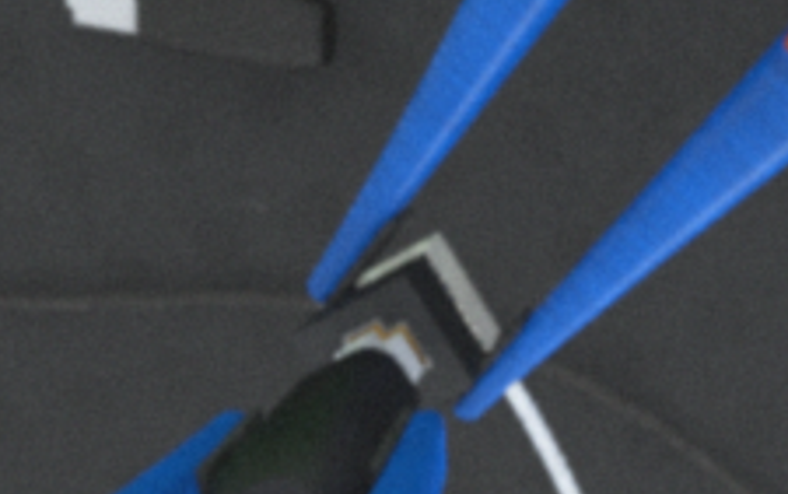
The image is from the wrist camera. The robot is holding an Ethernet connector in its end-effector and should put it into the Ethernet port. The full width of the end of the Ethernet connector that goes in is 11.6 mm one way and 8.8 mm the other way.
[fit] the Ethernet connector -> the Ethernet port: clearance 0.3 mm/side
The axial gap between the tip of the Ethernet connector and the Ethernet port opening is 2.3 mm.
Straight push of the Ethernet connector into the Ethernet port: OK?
Yes. It's lined up and straight, so guide it straight in.
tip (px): (380, 367)
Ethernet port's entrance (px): (382, 362)
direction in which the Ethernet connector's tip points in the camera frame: [-0.01, -0.34, 0.94]
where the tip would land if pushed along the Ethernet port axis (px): (383, 362)
